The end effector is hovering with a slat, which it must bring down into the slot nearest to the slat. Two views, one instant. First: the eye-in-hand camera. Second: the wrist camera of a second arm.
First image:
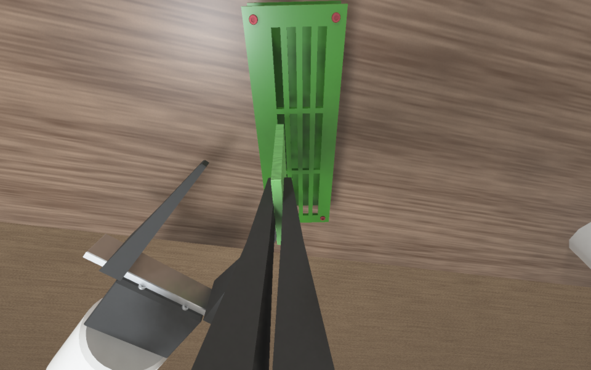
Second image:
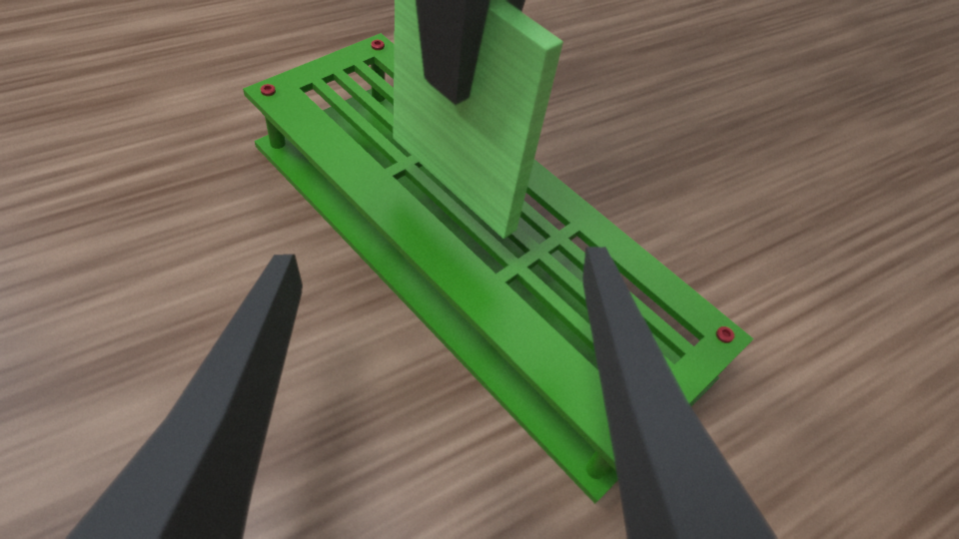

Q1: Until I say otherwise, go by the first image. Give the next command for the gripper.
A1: It's lined up and straight, so push it straight in.
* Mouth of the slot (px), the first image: (282, 144)
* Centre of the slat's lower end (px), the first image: (281, 155)
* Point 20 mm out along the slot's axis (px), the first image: (281, 160)
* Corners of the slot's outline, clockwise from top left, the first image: (276, 114), (284, 114), (287, 170), (280, 170)
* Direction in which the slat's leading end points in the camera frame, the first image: [-0.02, -0.63, 0.78]
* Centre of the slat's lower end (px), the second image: (452, 182)
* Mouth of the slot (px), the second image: (448, 218)
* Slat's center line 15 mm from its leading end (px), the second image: (457, 139)
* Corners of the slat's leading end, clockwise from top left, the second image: (393, 138), (406, 132), (516, 230), (503, 239)
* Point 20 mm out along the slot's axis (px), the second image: (454, 166)
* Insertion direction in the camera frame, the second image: [-0.11, 0.59, 0.80]
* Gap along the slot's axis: 14 mm
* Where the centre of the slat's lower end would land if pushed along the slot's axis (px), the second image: (448, 218)
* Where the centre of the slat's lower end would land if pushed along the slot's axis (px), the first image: (282, 144)
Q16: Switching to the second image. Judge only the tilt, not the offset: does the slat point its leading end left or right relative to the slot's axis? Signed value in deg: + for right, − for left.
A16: 0
